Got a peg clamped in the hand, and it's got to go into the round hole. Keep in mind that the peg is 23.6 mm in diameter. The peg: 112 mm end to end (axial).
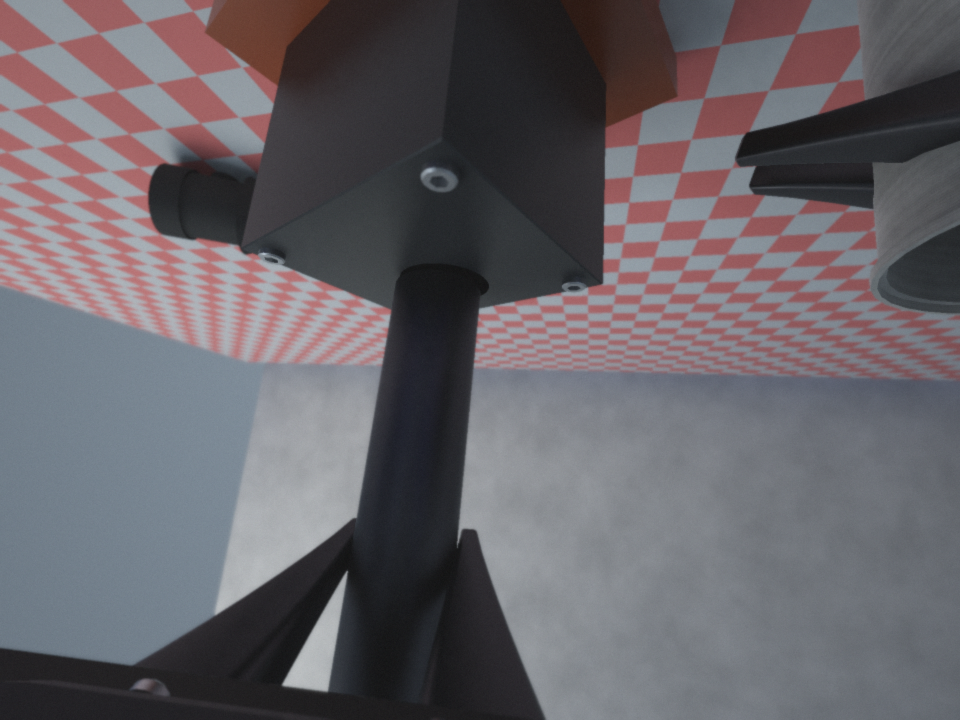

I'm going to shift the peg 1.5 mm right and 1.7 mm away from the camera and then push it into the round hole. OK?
No. That move goes the wrong way. Tilt the peg's back end 6° away from the camera, pivoting on its tip. Shift the peg 1.5 mm right and 1.7 mm toward the camera. Then slide it straight in.
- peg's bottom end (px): (438, 291)
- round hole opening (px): (444, 283)
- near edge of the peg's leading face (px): (440, 270)
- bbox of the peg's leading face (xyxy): [395, 269, 480, 310]
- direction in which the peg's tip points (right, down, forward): [0.08, -0.94, 0.32]
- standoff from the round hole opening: 2.0 mm
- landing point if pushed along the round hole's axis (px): (439, 285)
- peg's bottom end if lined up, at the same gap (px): (444, 290)
